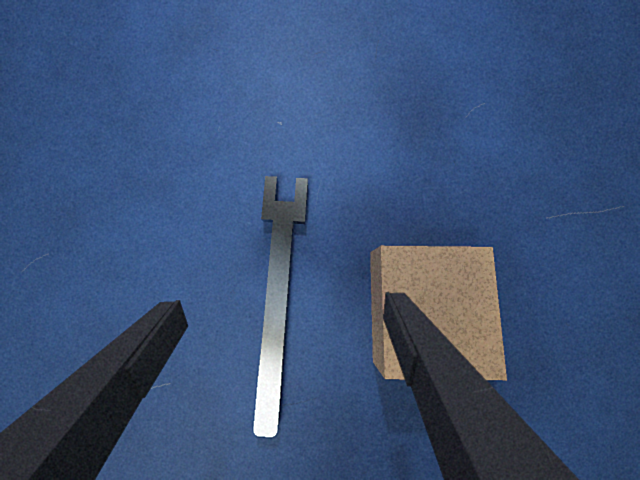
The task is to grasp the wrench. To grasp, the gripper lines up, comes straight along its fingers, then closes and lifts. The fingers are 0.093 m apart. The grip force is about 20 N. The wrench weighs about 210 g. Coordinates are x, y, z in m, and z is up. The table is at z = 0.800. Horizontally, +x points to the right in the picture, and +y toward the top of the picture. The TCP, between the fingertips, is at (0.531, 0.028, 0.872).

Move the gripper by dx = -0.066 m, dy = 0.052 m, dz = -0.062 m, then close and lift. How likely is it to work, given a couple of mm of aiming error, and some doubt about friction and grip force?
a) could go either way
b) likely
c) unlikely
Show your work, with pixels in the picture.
Open fingertips: (145, 230) and (271, 226)
Their height above the table: 0.010 m
Way in: a finger hits the wrench at (272, 237).
Answer: c

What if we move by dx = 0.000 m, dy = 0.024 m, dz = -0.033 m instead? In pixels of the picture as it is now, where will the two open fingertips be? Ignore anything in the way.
(216, 266) and (368, 261)

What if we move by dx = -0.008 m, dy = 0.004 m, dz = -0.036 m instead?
(203, 299) and (355, 293)
